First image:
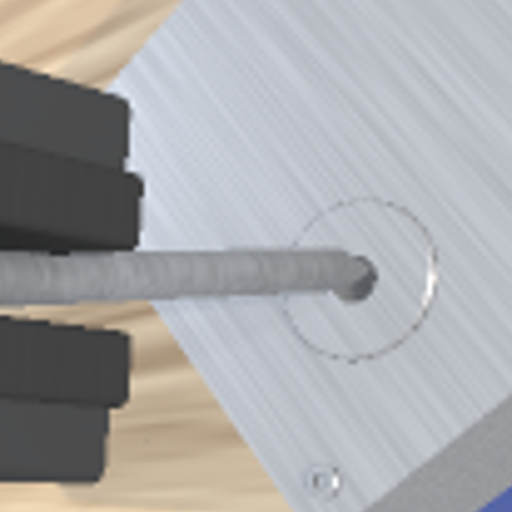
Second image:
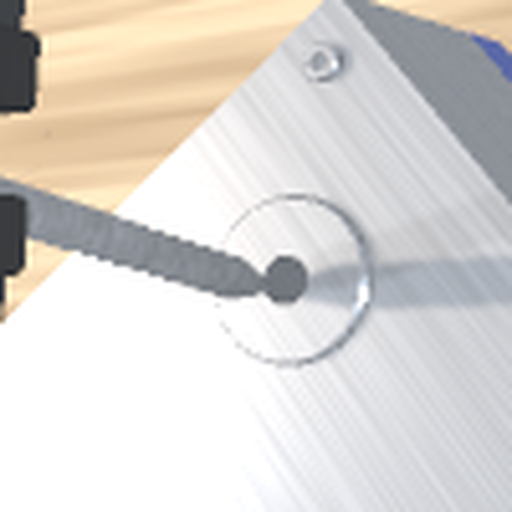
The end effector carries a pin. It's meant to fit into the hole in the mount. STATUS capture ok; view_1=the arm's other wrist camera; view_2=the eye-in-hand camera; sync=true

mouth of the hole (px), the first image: [354, 279]
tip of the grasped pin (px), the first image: [367, 269]
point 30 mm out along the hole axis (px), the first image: [205, 246]
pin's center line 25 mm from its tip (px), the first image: [246, 272]
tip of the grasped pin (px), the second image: [269, 289]
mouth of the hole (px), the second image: [285, 280]
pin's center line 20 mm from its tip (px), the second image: [161, 255]
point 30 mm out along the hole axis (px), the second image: [112, 264]
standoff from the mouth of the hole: 0 mm
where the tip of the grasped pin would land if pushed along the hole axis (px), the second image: [270, 289]
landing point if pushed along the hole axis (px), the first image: [368, 269]
